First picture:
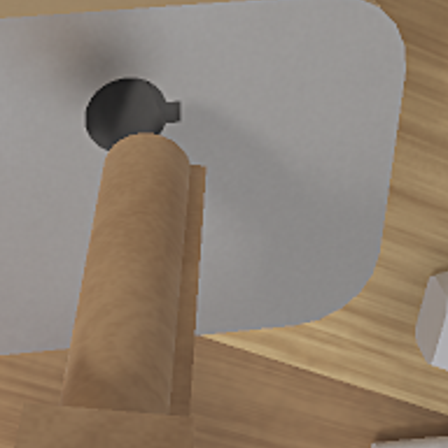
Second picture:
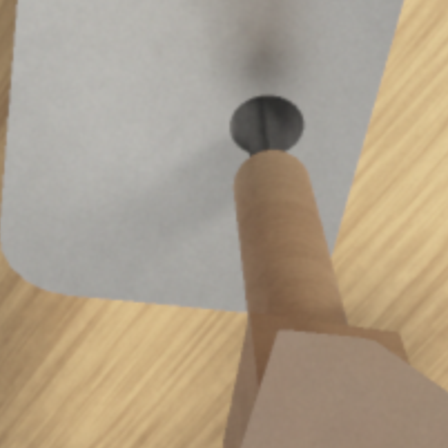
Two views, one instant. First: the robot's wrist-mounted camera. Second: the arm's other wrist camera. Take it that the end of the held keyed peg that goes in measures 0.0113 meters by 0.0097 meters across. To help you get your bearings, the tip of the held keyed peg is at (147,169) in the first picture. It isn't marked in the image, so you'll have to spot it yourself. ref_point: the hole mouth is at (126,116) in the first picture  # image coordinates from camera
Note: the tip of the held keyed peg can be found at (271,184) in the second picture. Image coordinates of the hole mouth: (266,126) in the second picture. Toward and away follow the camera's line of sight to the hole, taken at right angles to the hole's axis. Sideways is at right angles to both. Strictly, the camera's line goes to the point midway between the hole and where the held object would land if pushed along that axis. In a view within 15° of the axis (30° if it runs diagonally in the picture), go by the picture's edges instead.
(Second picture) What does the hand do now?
Tilt the held keyed peg's rear end 2° to the left and 15° away from the viewer, pivoting on its tip. Then guide it straight in.
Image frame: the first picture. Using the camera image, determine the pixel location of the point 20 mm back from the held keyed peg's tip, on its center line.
(133,274)
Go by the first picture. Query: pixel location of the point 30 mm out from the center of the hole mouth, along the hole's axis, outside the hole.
(182,253)
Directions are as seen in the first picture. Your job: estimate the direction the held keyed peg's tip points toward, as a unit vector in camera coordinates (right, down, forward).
[0.12, -0.59, 0.80]
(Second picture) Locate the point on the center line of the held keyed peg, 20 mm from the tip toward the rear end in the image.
(284,254)
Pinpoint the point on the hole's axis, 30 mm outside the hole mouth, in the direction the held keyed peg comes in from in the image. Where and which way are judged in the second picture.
(280,279)
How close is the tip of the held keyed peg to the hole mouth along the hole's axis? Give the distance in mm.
12.6 mm
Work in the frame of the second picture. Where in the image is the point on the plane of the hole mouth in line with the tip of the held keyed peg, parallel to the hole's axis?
(266,126)
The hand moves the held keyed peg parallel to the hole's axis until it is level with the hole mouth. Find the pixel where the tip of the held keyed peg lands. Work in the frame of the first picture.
(126,116)
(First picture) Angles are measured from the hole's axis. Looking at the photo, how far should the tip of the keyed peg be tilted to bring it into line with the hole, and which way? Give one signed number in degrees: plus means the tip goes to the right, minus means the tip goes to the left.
-15°
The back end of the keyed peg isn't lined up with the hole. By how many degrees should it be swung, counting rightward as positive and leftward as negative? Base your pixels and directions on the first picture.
+15°
